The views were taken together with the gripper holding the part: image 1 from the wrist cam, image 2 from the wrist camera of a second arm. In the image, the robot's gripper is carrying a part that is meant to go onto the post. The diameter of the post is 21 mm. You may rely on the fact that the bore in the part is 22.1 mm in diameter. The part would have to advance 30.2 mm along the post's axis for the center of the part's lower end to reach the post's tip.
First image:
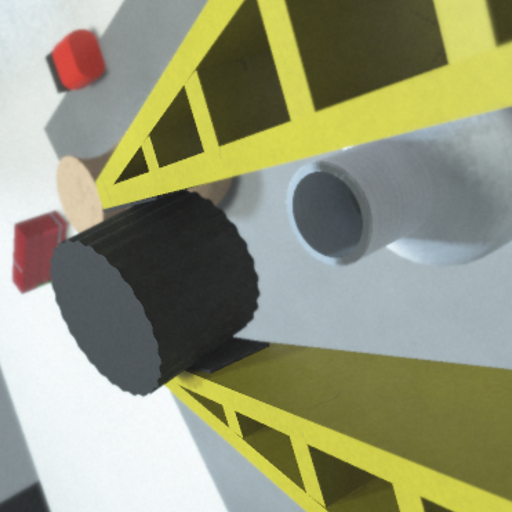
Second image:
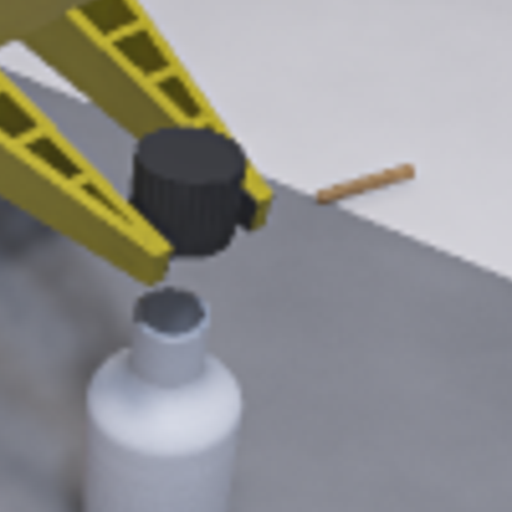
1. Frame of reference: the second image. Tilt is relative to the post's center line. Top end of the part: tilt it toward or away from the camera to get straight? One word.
toward
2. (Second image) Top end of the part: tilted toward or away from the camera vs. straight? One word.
away
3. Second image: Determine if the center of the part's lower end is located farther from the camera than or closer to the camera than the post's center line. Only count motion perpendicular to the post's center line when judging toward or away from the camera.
closer
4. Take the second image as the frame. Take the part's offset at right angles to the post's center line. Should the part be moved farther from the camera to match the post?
Yes
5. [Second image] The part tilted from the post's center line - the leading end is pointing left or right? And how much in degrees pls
3° left
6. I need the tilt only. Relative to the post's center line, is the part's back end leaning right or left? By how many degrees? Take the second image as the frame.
3° right
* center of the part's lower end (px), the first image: [199, 262]
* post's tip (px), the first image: [325, 215]
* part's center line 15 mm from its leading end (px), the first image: [132, 302]
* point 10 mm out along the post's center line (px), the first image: [290, 231]
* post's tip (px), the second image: [171, 312]
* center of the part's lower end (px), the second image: [180, 228]
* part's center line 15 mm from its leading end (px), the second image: [188, 176]
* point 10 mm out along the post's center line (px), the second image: [174, 284]
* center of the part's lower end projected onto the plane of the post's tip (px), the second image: [172, 317]
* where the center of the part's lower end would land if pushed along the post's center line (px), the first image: [317, 210]
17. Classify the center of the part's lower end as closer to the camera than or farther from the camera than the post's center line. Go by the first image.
farther
